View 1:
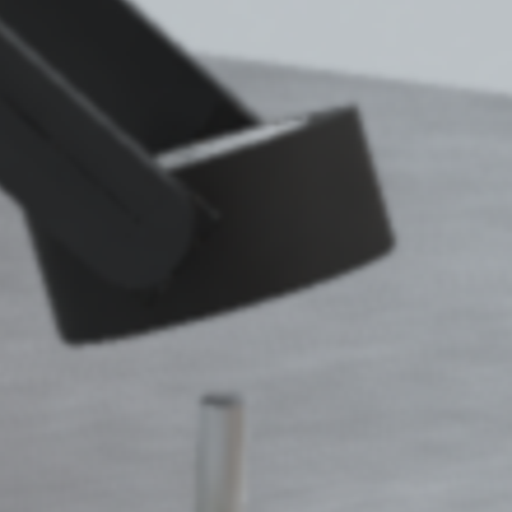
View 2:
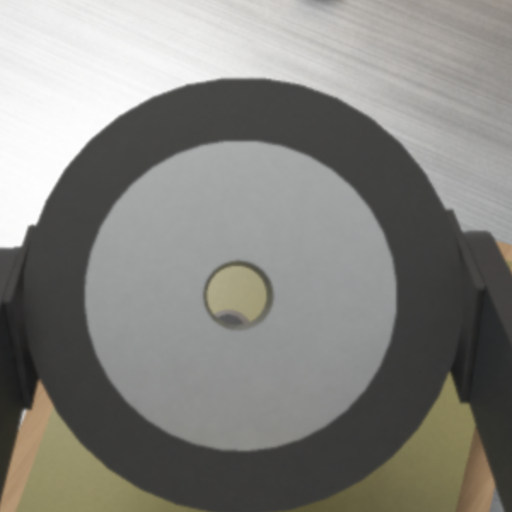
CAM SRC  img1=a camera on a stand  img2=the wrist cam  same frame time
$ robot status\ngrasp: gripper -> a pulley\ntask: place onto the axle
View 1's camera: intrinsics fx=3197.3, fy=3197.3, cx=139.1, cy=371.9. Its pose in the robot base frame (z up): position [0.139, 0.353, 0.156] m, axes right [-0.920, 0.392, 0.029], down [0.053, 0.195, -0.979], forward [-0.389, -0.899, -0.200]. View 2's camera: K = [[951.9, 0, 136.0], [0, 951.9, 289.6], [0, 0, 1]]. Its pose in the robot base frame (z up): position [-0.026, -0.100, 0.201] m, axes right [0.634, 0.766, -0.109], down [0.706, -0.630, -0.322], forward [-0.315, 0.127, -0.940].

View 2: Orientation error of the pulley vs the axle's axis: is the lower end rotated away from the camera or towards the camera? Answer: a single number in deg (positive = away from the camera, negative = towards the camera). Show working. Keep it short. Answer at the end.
Lower end at (236, 295)
20 mm back along its center line: (238, 295)
If it were straight, that would be at (235, 243)
The difference has a component of 49.3 px towards the camera
At about 7.75 px/mm, that's 49.3 / 7.75 = 6.4 mm
Its tail end leans asin(6.4 / 20) = 19° that way, so its lower end points away from the camera
Final answer: 19
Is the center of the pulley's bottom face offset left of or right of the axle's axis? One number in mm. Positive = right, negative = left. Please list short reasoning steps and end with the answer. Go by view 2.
Lower end at (236, 295), axle at (228, 330)
Gap along the axis ≈ 15.4 mm
Pushed straight on, it lands at (237, 326)
Its miss has a component of 9.7 px right
Scale that way ≈ 6.41 px/mm
Offset = 9.7 / 6.41 = 1.5 mm
Final answer: 1.5
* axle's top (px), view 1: (223, 394)
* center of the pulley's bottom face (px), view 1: (229, 295)
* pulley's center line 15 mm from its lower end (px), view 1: (201, 198)
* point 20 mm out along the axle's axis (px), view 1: (228, 263)
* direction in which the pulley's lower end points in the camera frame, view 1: [0.28, 0.95, 0.11]
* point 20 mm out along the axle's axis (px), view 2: (225, 289)
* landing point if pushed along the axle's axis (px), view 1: (225, 396)
